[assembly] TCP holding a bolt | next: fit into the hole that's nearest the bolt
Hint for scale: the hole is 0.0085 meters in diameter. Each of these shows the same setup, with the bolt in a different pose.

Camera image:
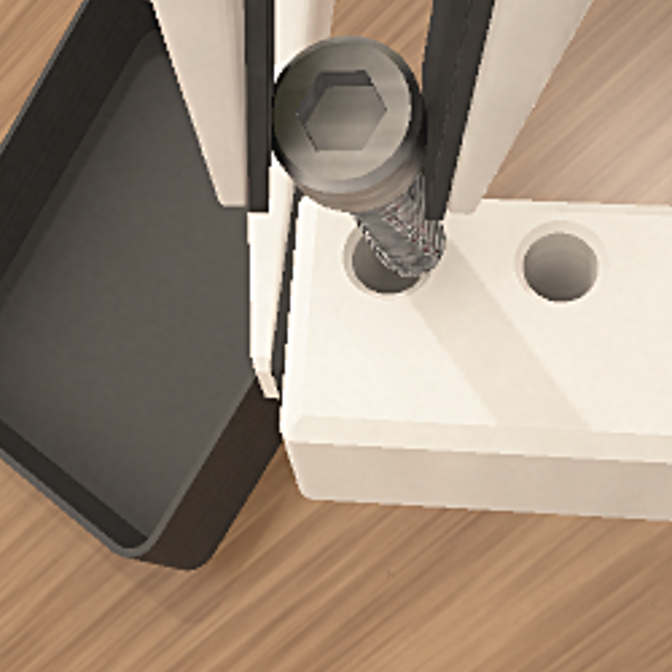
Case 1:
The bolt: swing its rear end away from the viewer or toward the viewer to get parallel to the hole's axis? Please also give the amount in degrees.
away, 11.9 degrees
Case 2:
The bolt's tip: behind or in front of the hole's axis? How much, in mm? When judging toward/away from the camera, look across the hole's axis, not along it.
behind, 1.1 mm
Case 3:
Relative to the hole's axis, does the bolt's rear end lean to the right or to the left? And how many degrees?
left, 7.5 degrees
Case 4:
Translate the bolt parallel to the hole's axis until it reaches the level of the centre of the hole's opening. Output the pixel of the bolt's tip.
(411, 246)
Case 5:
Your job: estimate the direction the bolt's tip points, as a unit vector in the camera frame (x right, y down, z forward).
[0.20, 0.05, 0.98]

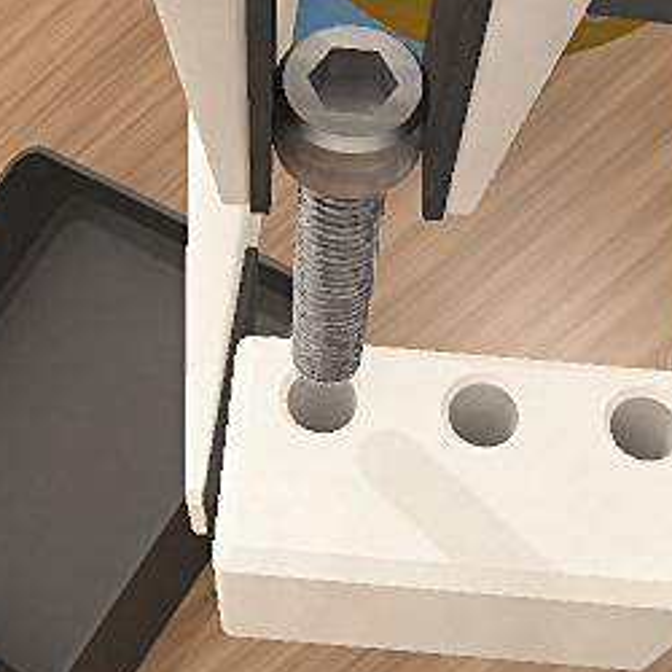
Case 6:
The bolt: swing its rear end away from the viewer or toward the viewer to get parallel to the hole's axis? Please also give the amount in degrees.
0.0 degrees
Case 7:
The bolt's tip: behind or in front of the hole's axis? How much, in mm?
0.0 mm
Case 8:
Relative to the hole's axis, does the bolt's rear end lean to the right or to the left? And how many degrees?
0.0 degrees
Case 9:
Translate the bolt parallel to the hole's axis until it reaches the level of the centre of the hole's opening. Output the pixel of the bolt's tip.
(322, 397)
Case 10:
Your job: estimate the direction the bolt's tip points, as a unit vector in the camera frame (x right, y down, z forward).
[-0.03, 0.38, 0.92]

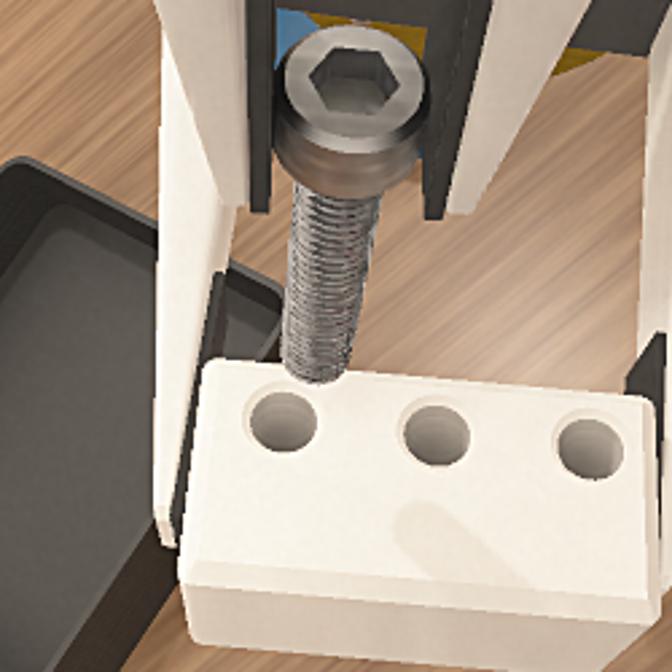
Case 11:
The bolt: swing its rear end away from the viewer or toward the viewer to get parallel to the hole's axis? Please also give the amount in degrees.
away, 0.1 degrees
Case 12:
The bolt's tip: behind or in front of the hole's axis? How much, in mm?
in front, 0.4 mm
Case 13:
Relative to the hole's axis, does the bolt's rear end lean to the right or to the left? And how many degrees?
right, 1.2 degrees
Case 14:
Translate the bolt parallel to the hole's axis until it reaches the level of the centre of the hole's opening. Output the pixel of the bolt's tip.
(309, 423)
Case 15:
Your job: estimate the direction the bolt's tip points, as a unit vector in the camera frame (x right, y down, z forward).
[-0.06, 0.38, 0.92]
